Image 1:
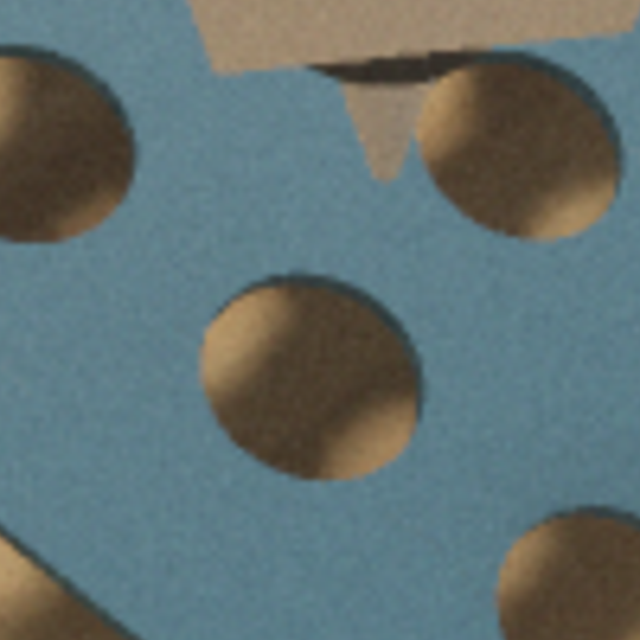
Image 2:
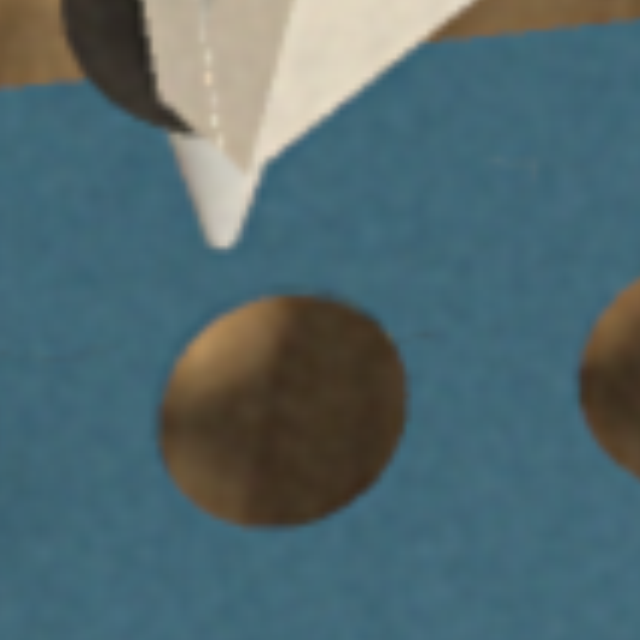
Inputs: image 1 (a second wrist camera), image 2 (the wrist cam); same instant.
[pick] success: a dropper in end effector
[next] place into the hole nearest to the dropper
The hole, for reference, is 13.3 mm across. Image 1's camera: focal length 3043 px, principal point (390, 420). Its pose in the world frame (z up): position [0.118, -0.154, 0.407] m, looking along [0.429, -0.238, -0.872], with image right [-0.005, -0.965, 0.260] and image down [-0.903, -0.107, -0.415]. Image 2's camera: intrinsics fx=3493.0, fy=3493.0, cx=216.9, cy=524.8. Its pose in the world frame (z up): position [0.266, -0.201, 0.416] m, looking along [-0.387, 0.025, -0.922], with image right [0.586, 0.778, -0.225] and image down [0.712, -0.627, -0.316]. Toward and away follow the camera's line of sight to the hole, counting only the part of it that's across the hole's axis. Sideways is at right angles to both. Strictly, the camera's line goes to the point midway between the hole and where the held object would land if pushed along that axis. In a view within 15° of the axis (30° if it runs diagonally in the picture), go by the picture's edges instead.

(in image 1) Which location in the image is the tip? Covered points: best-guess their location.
(385, 169)
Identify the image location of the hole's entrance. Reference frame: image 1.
(313, 375)
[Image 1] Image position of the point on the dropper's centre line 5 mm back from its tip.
(385, 116)
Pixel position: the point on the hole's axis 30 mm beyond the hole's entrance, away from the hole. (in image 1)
(460, 112)
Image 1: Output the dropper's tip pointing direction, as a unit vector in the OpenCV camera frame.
[0.00, 0.45, 0.89]
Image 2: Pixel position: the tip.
(221, 233)
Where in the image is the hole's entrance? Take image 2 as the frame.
(279, 405)
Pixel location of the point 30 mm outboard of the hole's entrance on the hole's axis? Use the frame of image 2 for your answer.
(132, 160)
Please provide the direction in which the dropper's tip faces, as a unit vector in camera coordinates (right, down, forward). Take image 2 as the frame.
[0.00, 0.45, 0.89]
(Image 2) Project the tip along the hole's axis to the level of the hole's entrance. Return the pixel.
(318, 403)
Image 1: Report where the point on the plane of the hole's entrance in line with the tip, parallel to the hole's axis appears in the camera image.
(287, 353)
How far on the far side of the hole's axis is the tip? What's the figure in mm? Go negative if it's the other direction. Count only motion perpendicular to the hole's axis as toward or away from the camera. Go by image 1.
+0.4
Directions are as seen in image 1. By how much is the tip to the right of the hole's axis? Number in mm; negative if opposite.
-1.9
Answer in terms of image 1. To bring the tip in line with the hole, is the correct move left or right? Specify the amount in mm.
right, 1.9 mm
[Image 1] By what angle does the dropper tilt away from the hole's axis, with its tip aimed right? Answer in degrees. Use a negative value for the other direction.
+14
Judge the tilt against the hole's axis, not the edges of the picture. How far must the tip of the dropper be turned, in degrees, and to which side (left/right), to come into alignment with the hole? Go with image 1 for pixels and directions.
14 degrees, left
